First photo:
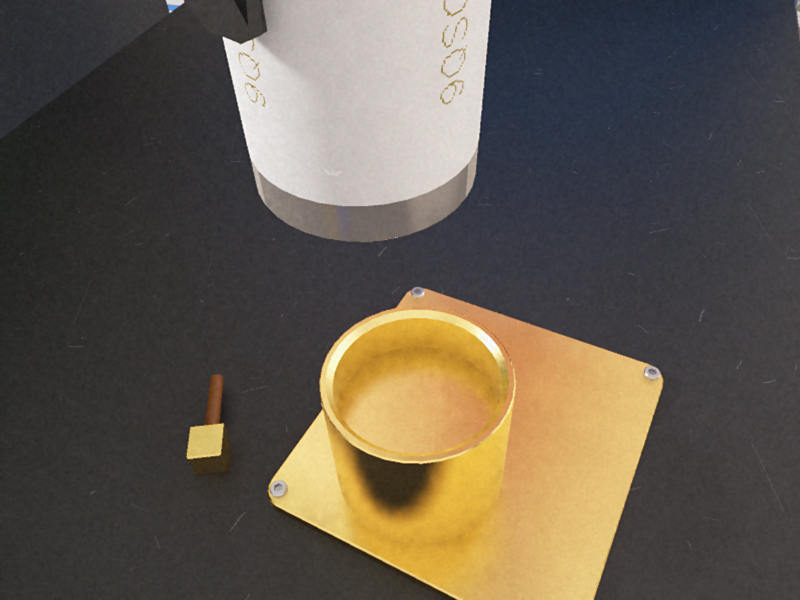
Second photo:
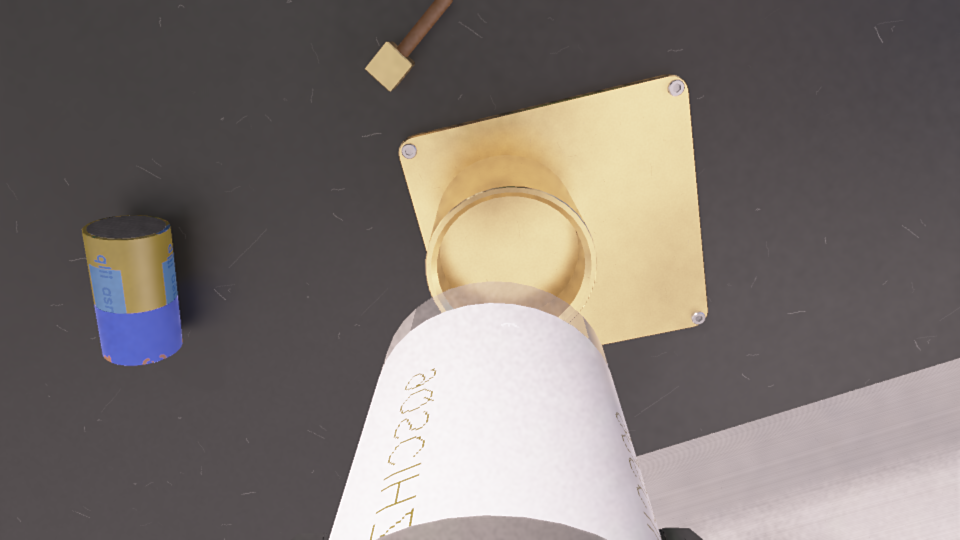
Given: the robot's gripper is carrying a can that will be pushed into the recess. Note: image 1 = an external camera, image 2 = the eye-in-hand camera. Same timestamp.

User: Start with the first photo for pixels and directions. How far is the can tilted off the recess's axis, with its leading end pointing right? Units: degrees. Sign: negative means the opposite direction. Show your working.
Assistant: Leading end at (366, 173)
30 mm back along its center line: (358, 50)
If it were straight, that would be at (354, 47)
The difference has a component of 3.4 px right
At about 5.01 px/mm, that's 3.4 / 5.01 = 0.7 mm
Its tail end leans asin(0.7 / 30) = 1° that way, so its leading end points left
Answer: -1

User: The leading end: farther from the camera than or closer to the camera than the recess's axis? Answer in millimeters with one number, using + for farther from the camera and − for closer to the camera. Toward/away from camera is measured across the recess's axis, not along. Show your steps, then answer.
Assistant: The first photo: leading end at (366, 173), recess at (416, 376)
The second photo: leading end at (495, 374), recess at (511, 270)
Let g be the gap along the axis, d the offset away from the first photo's camera, and s the offset to the right in the first photo
s ≈ -10.1 mm
In the first photo it looks 47.5 mm out along the axis: 0.61 g + 0.79 d + 0.03 s = 47.5
In the second photo it looks 23.5 mm out along the axis: 0.39 g - 0.55 d + 0.74 s = 23.5
Solving: g = 78.9 mm, d = -0.4 mm
Answer: -0.4

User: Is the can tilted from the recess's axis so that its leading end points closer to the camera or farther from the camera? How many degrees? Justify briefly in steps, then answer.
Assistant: If it were straight, the can would be seen about 55° from end-on
It's seen about 52° from end-on
Its tail end leans 55 - 52 = 3° closer to the camera, so its leading end points farther from the camera
Answer: 3° farther

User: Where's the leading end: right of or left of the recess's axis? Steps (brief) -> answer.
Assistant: Leading end at (366, 173), recess at (416, 376)
Gap along the axis ≈ 78.8 mm
Pushed straight in, it lands at (385, 379)
Its miss has a component of 31.4 px left
Scale that way ≈ 3.12 px/mm
Offset = 31.4 / 3.12 = 10.1 mm
Answer: left

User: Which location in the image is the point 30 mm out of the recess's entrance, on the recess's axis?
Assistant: (414, 311)

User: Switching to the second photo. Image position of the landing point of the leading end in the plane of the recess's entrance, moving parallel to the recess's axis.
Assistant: (491, 252)
